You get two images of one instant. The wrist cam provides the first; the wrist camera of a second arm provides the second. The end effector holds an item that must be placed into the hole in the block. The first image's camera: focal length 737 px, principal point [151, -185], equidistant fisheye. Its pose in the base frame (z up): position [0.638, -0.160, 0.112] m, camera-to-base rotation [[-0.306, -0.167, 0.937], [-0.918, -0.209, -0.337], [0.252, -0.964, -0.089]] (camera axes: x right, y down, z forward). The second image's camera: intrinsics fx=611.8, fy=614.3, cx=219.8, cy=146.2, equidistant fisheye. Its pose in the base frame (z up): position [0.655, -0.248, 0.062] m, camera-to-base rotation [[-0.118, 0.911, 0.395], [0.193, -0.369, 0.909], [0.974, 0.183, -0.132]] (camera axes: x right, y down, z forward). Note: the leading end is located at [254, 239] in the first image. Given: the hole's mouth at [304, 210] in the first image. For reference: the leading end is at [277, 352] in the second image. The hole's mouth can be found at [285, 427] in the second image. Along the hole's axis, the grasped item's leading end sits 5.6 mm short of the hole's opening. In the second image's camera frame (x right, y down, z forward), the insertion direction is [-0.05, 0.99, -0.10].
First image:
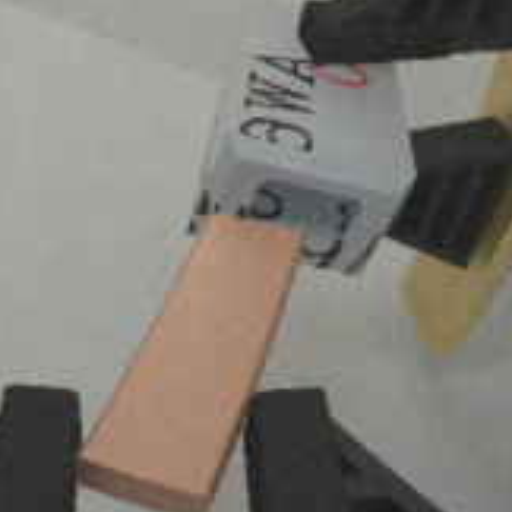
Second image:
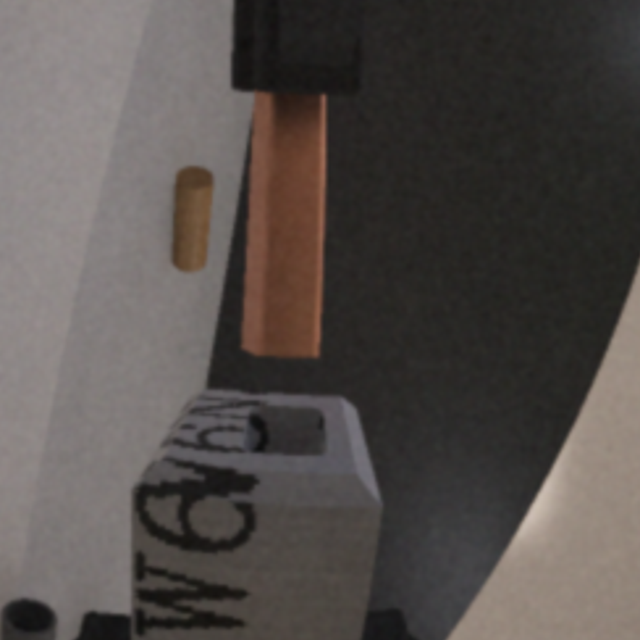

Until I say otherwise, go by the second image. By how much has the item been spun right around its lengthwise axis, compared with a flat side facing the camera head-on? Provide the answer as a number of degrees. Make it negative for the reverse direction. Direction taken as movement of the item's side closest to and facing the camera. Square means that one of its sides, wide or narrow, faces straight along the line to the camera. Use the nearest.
11
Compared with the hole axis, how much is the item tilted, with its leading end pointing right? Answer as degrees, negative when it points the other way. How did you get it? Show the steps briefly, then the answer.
Leading end at [277, 352]
20 mm back along its center line: [285, 145]
If it were straight, that would be at [287, 138]
The difference has a component of 1.4 px left
At about 10.41 px/mm, that's 1.4 / 10.41 = 0.1 mm
Its back end leans asin(0.1 / 20) = 0° that way
So: 0
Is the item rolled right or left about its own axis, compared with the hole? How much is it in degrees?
Right, 12°
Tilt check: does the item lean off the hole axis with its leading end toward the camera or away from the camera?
Toward
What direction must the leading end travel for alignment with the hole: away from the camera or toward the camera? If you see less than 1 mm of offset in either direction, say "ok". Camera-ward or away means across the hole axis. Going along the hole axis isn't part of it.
Toward
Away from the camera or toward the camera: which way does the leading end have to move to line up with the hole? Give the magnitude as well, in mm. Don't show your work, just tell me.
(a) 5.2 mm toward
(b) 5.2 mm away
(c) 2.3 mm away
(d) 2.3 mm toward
a
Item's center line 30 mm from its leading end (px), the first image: [159, 452]
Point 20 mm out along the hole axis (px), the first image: [297, 340]
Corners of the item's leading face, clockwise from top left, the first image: [209, 211], [306, 231], [299, 265], [205, 245]
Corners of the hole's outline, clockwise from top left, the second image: [250, 403], [323, 407], [328, 456], [238, 451]
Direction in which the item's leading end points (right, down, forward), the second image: [-0.06, 0.96, -0.26]
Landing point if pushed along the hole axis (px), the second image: [273, 408]
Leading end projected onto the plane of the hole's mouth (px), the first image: [258, 207]
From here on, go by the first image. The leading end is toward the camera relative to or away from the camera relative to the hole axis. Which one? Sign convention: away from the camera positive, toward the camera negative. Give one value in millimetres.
-0.2
